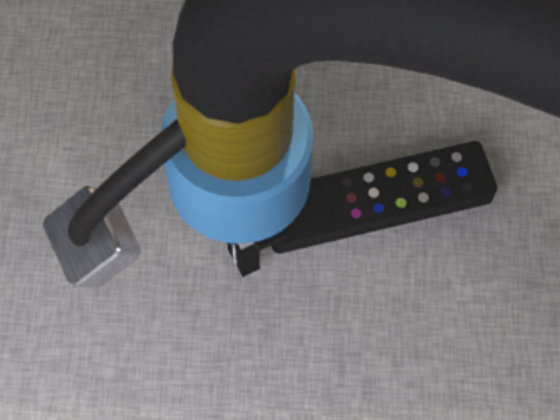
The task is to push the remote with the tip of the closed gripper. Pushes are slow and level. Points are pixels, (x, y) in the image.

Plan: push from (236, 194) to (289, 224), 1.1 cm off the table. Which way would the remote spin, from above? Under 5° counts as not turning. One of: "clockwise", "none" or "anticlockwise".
anticlockwise
